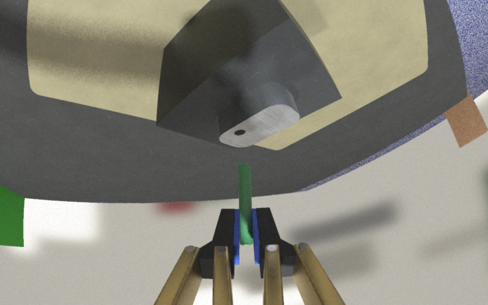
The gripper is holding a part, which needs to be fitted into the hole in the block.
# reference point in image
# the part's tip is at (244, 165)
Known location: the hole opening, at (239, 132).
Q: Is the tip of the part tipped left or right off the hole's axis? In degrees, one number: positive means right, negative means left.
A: 8
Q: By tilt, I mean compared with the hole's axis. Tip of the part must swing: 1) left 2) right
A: 1
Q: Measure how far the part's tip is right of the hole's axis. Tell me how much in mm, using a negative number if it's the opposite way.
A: -1.1
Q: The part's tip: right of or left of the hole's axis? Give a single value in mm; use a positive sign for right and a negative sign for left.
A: -1.1
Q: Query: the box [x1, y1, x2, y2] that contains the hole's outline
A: [234, 129, 245, 135]
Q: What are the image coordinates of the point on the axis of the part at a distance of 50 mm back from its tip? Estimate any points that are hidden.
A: (246, 238)
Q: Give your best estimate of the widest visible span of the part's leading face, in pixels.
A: 11 px
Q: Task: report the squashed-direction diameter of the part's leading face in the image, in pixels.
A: 4 px
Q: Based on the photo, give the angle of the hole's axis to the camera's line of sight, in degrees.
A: 62°
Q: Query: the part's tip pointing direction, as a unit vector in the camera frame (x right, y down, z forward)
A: [-0.03, -0.92, 0.39]
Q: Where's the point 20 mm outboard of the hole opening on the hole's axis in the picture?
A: (244, 156)
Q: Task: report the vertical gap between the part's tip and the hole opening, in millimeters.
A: 26.6 mm
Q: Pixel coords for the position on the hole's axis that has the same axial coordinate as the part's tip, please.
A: (245, 165)
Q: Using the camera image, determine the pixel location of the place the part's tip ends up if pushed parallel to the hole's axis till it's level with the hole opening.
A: (238, 131)
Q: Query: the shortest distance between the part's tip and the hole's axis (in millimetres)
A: 1.9 mm
